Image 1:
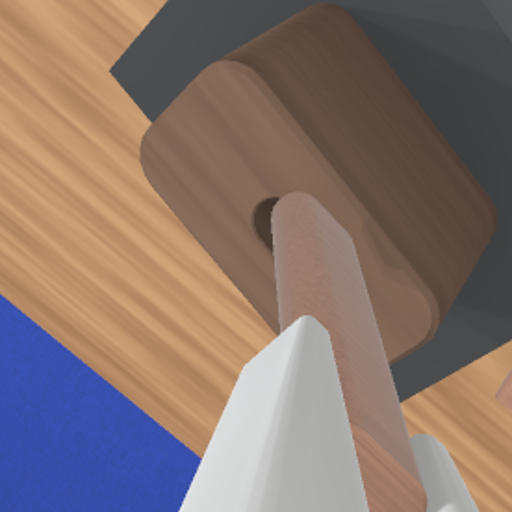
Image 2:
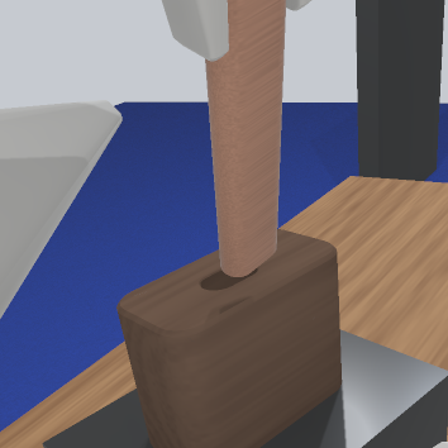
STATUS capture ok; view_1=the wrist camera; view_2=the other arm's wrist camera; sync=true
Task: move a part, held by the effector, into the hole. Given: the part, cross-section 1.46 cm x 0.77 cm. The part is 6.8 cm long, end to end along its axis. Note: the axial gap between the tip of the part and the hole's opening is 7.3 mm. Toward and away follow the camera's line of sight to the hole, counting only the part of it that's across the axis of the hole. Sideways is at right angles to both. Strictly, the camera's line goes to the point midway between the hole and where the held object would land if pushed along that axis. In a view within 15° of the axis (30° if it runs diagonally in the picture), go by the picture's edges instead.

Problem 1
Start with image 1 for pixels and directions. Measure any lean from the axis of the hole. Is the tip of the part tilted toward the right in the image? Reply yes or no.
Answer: no
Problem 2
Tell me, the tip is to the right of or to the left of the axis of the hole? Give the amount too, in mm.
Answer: 1 mm right
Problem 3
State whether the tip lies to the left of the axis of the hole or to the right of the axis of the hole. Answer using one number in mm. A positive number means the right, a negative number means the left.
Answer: +1
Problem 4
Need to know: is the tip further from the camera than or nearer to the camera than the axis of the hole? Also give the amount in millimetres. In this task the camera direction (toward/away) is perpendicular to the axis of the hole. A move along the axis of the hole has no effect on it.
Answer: 8 mm nearer
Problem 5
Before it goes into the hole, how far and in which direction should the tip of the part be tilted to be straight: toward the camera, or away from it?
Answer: 20° toward the camera
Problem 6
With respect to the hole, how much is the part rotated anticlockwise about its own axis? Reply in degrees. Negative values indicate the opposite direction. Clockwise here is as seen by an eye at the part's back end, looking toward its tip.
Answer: 0
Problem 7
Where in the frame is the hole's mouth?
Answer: (291, 241)
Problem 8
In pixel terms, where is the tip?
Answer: (312, 233)
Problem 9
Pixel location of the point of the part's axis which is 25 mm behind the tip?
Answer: (325, 298)
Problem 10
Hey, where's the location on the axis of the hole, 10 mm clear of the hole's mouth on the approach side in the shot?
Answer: (266, 267)
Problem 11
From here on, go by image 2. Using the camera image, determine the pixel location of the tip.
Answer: (248, 256)
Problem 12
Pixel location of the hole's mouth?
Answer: (229, 275)
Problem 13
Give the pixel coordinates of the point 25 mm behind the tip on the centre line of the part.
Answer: (247, 169)
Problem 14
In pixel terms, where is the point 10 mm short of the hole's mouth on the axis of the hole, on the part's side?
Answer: (223, 236)
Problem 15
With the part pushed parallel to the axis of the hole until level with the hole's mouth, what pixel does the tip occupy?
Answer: (252, 285)
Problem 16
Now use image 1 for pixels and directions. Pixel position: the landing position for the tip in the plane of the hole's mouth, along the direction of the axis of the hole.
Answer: (329, 214)
